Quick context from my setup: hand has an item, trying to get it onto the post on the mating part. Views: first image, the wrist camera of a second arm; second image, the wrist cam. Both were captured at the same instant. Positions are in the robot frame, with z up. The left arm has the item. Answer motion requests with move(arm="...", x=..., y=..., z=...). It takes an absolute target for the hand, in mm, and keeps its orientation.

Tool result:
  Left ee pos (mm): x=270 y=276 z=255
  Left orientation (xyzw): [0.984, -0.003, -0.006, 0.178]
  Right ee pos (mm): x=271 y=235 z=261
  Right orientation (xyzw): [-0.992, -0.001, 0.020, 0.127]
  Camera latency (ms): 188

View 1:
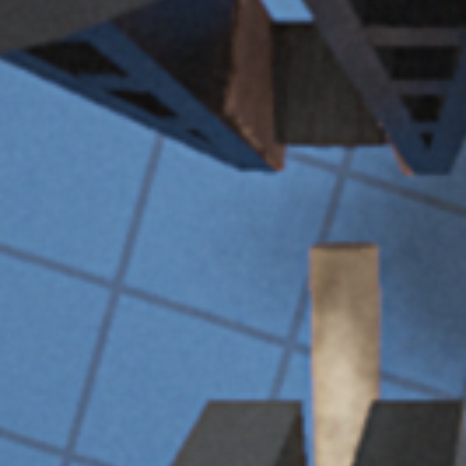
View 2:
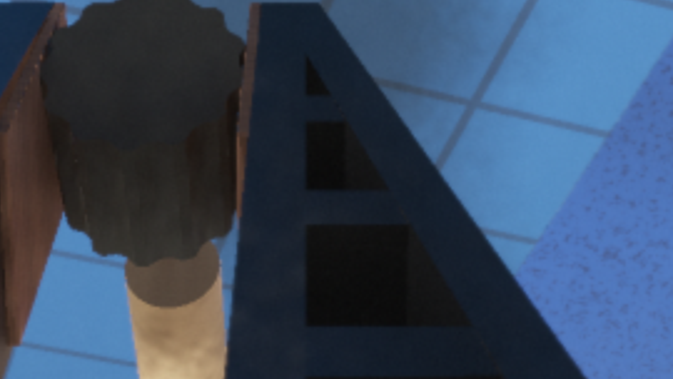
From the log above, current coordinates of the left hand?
x=270 y=276 z=255
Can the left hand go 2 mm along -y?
move(arm="left", x=270, y=274, z=255)
